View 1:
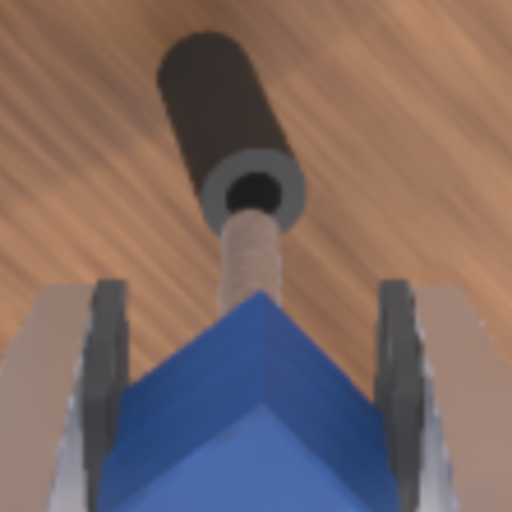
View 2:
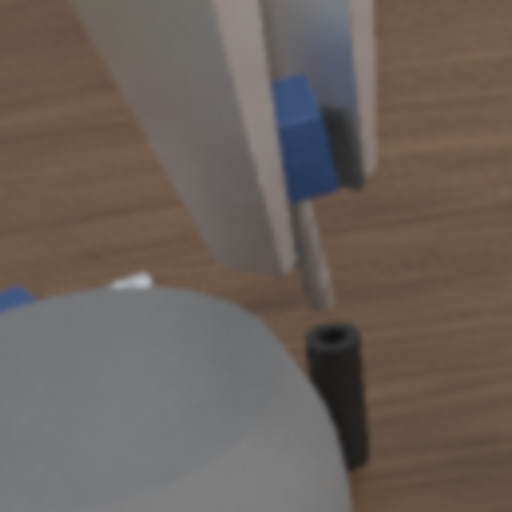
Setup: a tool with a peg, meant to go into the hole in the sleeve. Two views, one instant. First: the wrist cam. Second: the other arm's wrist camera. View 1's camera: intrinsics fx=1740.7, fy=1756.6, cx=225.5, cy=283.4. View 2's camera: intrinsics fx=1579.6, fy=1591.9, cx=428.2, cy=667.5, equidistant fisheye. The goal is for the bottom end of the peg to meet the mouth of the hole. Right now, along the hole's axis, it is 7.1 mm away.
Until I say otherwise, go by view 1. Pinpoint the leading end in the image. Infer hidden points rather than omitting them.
(250, 231)
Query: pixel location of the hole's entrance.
(254, 197)
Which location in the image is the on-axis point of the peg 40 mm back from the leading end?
(250, 497)
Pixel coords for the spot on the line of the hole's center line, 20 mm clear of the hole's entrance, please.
(299, 308)
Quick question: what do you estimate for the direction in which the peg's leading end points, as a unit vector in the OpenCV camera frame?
[0.01, -0.50, 0.87]
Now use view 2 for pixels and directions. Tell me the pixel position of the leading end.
(321, 306)
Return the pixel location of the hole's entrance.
(332, 336)
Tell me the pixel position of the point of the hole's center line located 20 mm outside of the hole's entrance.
(323, 241)
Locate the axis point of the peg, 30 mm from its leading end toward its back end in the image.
(287, 174)
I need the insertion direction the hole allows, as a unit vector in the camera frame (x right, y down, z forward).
[0.05, 0.74, 0.68]
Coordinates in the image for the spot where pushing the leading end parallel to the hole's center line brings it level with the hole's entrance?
(325, 339)
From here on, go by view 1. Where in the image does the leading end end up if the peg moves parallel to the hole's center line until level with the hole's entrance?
(236, 194)
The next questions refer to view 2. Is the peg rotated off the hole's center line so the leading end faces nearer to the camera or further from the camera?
further
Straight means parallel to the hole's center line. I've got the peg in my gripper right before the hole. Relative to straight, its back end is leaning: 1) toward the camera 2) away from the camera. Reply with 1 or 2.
1
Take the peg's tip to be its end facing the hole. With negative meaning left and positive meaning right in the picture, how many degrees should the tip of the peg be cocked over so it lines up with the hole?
-7°
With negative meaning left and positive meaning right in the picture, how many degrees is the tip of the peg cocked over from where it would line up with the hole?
7°
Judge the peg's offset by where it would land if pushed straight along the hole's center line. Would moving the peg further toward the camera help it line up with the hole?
No
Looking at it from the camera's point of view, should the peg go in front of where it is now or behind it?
behind
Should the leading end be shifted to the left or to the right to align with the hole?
right
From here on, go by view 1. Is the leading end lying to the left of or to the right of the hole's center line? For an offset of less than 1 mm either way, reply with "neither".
left
